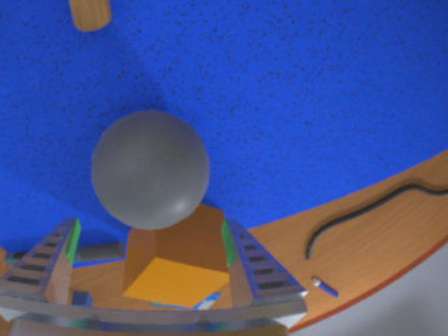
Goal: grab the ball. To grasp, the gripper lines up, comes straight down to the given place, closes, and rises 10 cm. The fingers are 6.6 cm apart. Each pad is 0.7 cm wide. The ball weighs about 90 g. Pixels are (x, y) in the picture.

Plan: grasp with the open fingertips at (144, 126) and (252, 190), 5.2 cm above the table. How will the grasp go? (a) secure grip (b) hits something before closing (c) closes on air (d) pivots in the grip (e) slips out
c
